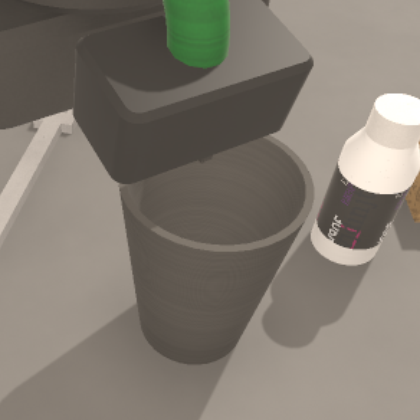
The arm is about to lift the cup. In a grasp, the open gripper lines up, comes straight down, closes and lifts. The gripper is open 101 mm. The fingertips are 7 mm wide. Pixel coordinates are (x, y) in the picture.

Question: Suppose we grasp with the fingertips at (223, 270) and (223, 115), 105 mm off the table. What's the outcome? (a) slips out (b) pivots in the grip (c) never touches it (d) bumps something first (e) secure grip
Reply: e
